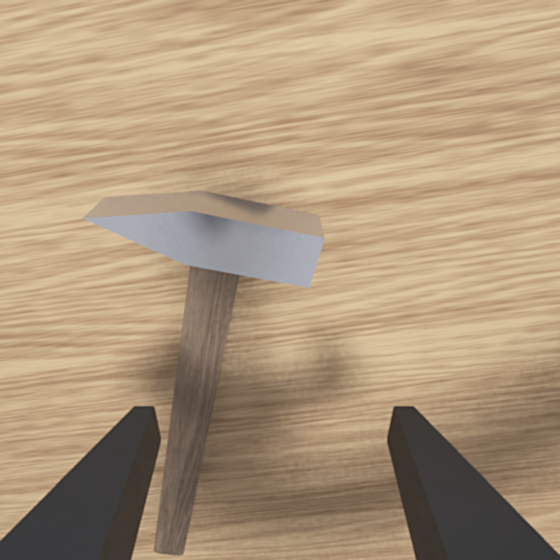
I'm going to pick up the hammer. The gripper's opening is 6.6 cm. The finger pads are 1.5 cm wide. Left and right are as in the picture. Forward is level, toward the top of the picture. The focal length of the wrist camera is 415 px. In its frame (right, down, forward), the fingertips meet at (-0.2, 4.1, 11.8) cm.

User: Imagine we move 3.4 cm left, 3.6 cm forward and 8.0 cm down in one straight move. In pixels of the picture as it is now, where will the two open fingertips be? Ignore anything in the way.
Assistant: (108, 202) and (271, 203)

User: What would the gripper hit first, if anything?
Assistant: The hammer
